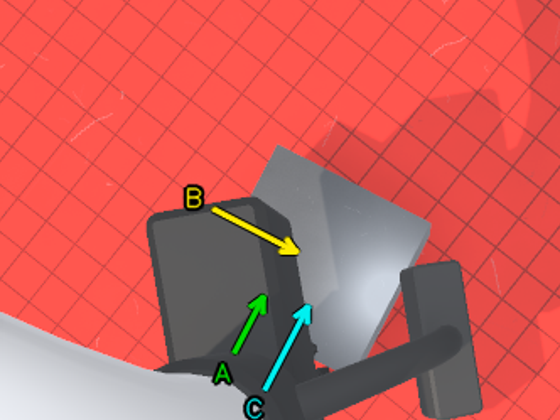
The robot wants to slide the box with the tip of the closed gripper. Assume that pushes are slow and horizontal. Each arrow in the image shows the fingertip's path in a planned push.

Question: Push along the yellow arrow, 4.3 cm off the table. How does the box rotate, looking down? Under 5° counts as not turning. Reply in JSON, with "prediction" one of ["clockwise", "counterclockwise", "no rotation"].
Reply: {"prediction": "no rotation"}
